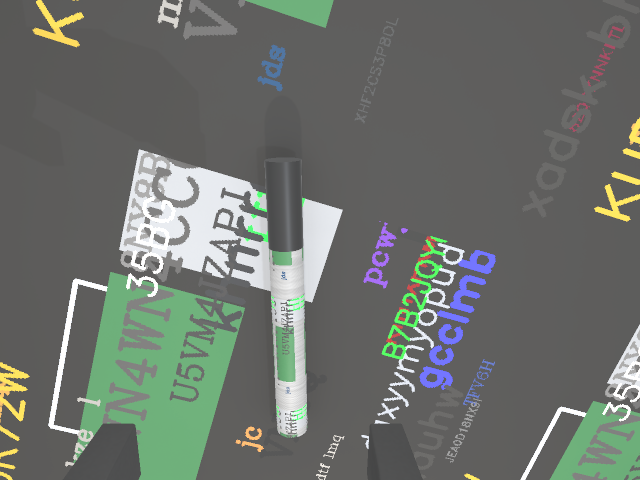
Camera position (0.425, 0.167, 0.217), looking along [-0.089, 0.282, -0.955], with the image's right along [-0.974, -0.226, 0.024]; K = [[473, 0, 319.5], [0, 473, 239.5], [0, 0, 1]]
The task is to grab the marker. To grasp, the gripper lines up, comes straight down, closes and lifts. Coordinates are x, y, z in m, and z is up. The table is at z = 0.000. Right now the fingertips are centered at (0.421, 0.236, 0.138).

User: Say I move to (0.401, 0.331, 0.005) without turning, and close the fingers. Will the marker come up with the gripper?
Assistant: Yes.
